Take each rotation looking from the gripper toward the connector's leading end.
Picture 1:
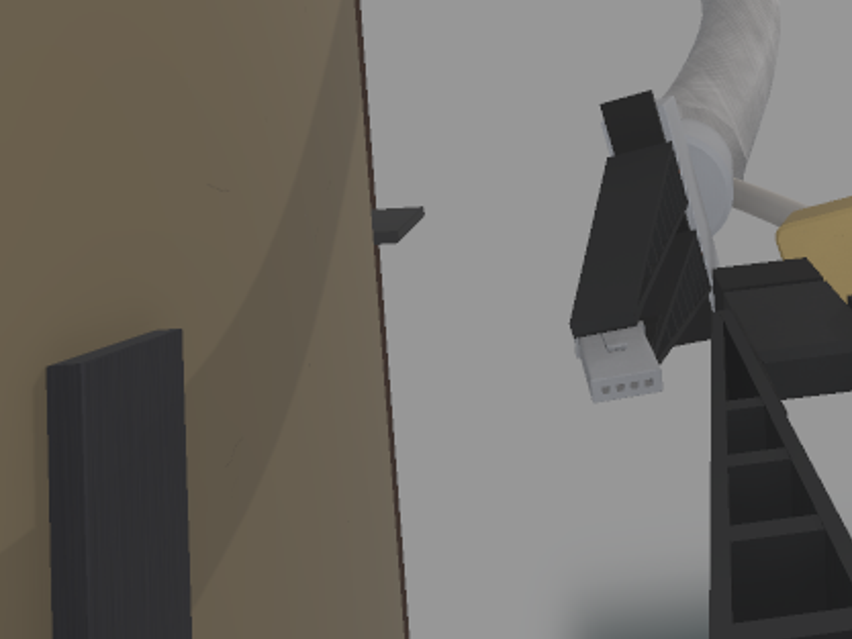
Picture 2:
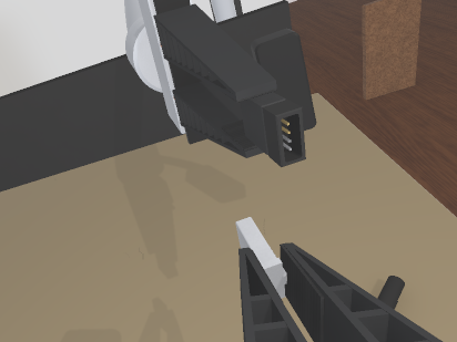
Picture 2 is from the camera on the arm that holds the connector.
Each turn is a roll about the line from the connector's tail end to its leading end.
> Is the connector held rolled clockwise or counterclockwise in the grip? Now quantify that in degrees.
Counterclockwise, 11°
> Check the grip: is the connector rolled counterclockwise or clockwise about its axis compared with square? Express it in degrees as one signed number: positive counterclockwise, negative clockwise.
11
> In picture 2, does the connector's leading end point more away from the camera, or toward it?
Away
